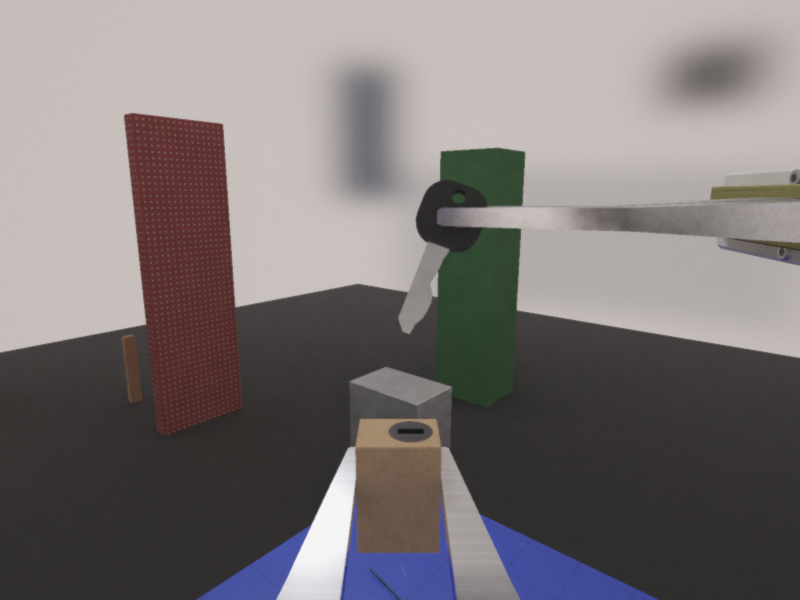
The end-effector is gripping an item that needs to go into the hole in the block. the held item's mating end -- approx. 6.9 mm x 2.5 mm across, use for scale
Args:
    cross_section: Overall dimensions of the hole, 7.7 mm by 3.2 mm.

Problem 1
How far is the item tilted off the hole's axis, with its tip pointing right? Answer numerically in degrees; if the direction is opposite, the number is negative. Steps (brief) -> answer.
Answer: Tip at [406, 332]
30 mm back along its center line: [444, 233]
If it were straight, that would be at [406, 223]
The difference has a component of 39.4 px right
At about 3.67 px/mm, that's 39.4 / 3.67 = 10.7 mm
Its rear end leans asin(10.7 / 30) = 21° that way, so its tip points left
Final answer: -21
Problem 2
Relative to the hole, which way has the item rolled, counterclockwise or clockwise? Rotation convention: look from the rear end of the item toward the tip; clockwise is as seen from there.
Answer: clockwise
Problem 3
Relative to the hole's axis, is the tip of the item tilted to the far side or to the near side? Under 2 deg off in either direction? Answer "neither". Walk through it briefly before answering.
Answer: If it were straight, the item would be seen about 74° from end-on
It's seen about 90° from end-on
Its rear end leans 90 - 74 = 16° to the far side, so its tip points to the near side
Final answer: near side
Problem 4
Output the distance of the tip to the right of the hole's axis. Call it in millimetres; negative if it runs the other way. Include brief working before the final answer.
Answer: Tip at [406, 332], hole at [410, 431]
Gap along the axis ≈ 29.7 mm
Pushed straight in, it lands at [405, 431]
Its miss has a component of 4.8 px left
Scale that way ≈ 3.45 px/mm
Offset = 4.8 / 3.45 = 1.4 mm
Final answer: -1.4
